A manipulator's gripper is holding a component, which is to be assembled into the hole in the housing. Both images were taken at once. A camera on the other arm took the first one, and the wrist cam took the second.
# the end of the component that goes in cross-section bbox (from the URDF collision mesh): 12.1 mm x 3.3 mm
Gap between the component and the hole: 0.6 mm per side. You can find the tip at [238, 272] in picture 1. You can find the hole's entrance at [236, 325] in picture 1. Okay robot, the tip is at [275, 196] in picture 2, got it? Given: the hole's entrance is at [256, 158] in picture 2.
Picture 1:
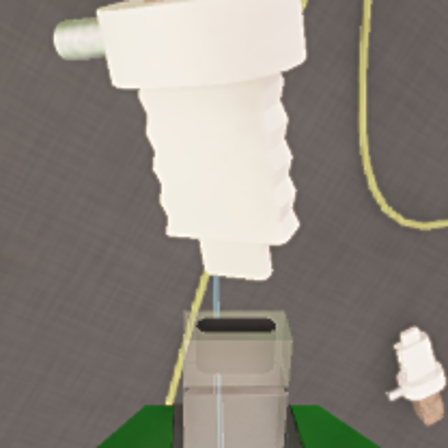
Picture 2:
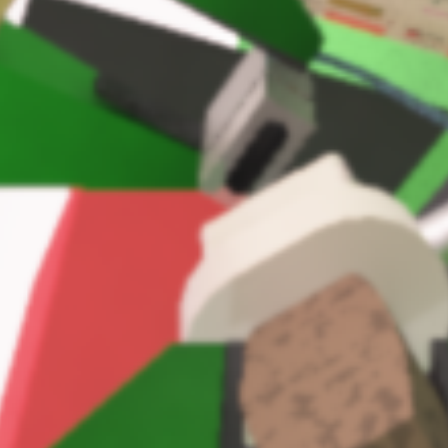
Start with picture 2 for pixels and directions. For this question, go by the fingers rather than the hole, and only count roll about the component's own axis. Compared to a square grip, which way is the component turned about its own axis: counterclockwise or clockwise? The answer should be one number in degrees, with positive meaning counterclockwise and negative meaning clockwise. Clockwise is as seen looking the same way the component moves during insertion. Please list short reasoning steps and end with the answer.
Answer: Across its tip, its midline runs from [239, 216] to [310, 176]
Square in the fingers, that would run from [234, 197] to [315, 195]
So it's rolled about 29° counterclockwise
Answer: +29
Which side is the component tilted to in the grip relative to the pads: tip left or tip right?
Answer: left
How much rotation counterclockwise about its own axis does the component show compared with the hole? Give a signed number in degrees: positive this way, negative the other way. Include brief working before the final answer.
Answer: Across its tip, its midline runs from [239, 216] to [310, 176]
Matched to the hole, that would run from [253, 230] to [297, 162]
So it's rolled about 28° clockwise
Answer: -28
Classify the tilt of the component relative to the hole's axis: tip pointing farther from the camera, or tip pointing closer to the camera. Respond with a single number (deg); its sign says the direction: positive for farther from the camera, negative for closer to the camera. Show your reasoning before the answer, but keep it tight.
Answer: Tip at [275, 196]
50 mm back along its center line: [328, 356]
If it were straight, that would be at [279, 424]
The difference has a component of 62.3 px closer to the camera
At about 8.86 px/mm, that's 62.3 / 8.86 = 7.0 mm
Its rear end leans asin(7.0 / 50) = 8° that way, so its tip points farther from the camera
Answer: +8
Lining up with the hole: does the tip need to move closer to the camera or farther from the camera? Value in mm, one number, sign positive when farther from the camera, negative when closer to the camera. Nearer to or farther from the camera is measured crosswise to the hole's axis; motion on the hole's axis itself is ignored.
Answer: -2.1
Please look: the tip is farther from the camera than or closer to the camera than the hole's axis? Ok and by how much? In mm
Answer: farther, 2.1 mm
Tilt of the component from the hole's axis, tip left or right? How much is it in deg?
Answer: left, 5°
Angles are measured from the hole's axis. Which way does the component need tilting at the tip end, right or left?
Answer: Right
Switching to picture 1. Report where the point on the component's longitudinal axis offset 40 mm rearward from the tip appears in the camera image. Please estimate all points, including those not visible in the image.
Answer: [199, 28]
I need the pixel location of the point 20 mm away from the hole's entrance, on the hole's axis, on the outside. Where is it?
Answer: [240, 216]
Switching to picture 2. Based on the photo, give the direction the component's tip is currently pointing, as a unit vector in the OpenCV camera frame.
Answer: [-0.15, -0.12, 0.98]
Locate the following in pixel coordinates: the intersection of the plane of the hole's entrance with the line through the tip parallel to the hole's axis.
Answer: [274, 171]
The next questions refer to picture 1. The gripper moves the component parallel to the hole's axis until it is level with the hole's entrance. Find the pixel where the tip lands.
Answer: [236, 314]
